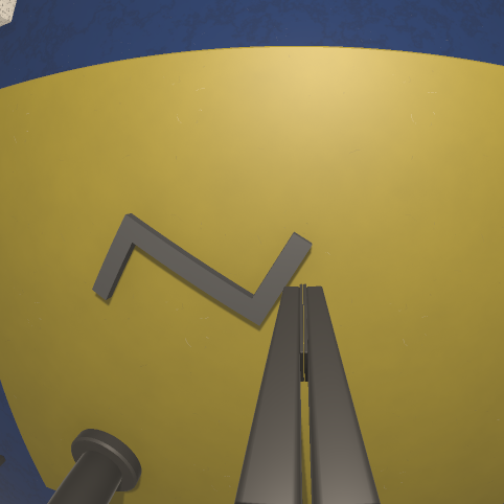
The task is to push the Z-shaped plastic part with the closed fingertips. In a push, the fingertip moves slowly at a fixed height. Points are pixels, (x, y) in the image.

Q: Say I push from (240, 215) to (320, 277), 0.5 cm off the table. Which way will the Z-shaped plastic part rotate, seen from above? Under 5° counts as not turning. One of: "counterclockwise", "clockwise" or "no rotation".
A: clockwise
